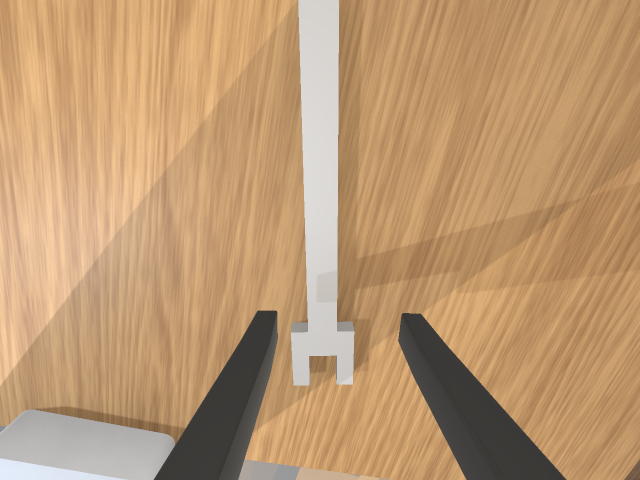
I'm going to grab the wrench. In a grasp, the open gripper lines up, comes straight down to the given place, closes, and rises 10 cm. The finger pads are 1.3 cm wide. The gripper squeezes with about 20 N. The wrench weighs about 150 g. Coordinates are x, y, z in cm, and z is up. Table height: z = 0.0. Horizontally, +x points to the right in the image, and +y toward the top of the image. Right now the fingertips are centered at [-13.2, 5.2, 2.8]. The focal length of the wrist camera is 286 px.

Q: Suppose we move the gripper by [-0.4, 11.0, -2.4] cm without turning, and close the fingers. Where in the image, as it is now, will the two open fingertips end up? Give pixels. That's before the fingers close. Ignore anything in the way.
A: [260, 4] and [395, 9]

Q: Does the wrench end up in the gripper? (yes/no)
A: yes

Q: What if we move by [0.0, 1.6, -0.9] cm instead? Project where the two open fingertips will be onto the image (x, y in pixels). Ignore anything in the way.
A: [278, 277] and [397, 279]

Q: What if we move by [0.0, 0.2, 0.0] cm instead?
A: [277, 320] and [400, 322]

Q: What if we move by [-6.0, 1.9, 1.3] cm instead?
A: [72, 298] and [223, 301]
